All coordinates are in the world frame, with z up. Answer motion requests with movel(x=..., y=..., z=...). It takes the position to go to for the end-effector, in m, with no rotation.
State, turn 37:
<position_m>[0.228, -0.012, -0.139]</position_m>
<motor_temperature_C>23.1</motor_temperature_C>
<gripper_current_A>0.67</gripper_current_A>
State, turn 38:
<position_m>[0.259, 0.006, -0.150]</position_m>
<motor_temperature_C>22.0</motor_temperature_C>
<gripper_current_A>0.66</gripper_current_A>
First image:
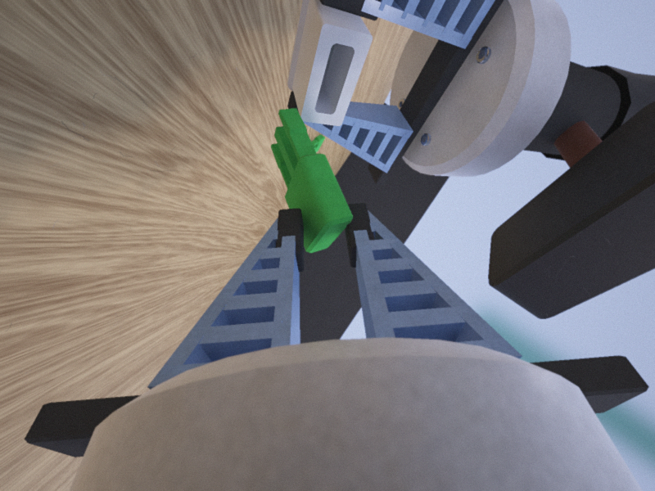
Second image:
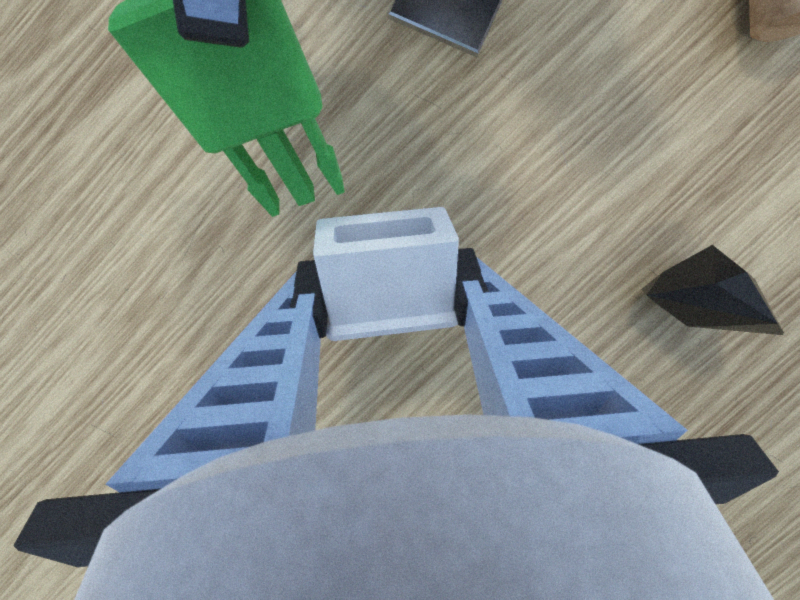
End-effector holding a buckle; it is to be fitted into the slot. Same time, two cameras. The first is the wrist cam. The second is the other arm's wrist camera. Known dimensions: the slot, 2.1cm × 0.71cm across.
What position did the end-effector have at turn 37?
[0.228, -0.012, -0.139]
